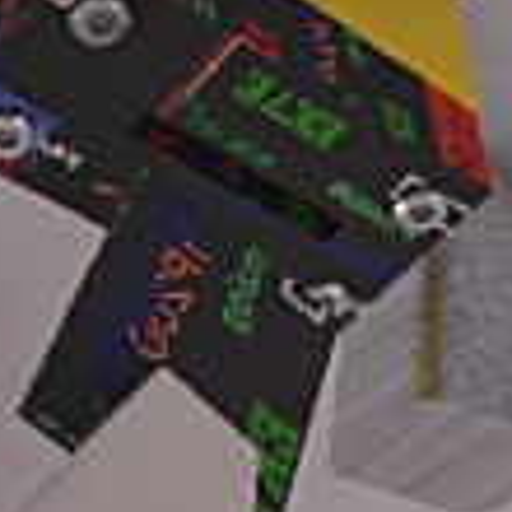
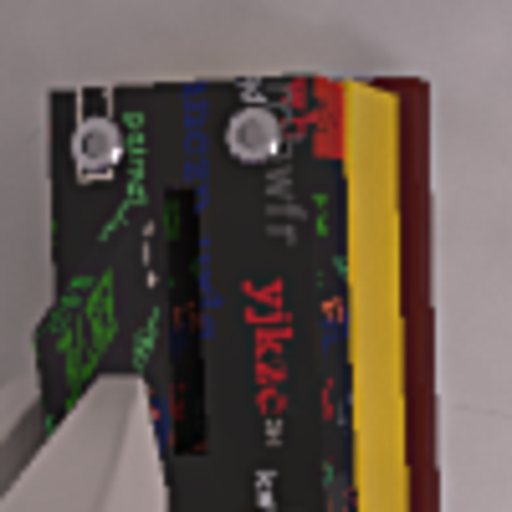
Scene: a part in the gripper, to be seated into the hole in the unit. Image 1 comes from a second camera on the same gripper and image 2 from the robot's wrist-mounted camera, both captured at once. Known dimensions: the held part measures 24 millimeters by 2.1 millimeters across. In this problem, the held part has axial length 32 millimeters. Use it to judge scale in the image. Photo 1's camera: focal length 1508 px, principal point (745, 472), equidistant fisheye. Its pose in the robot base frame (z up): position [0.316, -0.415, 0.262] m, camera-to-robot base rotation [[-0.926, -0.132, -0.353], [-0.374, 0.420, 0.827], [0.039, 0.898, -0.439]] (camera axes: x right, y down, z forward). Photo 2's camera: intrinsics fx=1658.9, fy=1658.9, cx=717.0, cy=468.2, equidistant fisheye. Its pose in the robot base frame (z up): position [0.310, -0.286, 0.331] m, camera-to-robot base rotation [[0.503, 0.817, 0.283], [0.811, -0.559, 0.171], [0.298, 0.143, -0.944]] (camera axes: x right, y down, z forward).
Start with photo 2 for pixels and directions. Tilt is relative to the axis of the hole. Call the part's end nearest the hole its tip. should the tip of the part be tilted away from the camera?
no
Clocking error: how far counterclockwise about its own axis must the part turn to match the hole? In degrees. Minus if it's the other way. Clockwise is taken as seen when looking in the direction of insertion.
1
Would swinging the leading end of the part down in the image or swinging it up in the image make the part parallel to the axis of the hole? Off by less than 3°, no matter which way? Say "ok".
Down
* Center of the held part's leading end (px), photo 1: (241, 248)
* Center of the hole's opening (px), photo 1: (239, 179)
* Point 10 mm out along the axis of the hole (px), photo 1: (243, 248)
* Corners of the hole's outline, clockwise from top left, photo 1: (145, 109), (346, 223), (325, 243), (125, 133)
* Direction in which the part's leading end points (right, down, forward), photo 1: [0.00, -0.71, 0.71]
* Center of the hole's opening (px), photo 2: (185, 322)
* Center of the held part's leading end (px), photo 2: (149, 333)
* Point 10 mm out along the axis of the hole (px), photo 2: (150, 330)
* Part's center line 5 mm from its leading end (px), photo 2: (138, 353)
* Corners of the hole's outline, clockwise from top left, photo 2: (164, 188), (197, 186), (208, 455), (175, 456)
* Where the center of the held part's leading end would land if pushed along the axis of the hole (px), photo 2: (184, 325)
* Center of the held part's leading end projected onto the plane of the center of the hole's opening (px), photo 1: (237, 177)
